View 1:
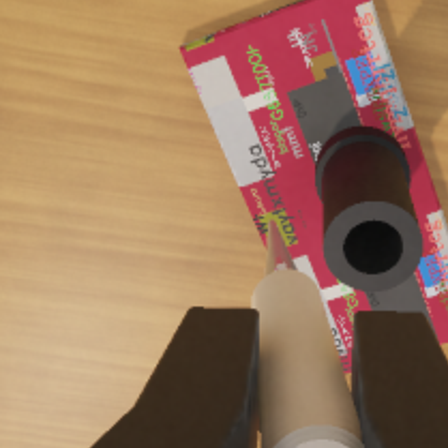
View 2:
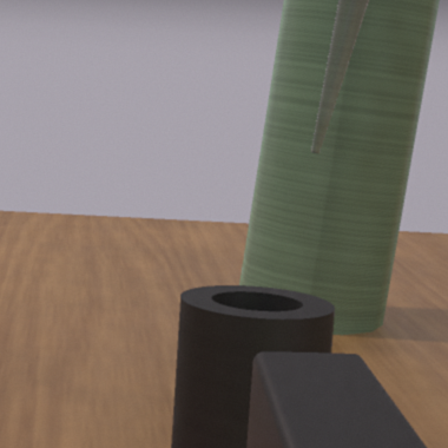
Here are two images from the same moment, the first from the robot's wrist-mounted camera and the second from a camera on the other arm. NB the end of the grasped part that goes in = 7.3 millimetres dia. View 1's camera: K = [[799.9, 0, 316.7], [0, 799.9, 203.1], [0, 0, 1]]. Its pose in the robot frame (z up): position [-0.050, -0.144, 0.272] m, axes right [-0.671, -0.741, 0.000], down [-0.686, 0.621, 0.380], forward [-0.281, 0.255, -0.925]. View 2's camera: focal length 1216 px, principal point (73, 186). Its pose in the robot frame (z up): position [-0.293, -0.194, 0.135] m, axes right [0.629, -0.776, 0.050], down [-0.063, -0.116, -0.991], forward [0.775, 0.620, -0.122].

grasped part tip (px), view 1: (271, 222)
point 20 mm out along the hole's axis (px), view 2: (265, 178)
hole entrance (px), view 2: (257, 301)
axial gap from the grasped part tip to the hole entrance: 22.5 mm
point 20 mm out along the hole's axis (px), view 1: (379, 286)
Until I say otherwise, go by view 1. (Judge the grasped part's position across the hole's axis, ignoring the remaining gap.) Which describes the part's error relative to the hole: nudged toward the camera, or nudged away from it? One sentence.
It's nudged toward the camera.
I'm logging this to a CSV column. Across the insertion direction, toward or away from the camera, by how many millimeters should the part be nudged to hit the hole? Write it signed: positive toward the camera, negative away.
-17.3
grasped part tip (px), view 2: (315, 152)
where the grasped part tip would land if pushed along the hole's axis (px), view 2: (305, 274)
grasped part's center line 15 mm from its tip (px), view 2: (335, 71)
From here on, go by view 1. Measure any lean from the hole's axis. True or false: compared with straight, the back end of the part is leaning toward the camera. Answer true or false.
true
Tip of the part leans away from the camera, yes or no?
Yes
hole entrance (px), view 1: (373, 247)
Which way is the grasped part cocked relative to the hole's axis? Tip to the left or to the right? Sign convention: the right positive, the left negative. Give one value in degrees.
-6
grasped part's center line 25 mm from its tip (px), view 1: (278, 258)
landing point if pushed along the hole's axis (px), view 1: (276, 184)
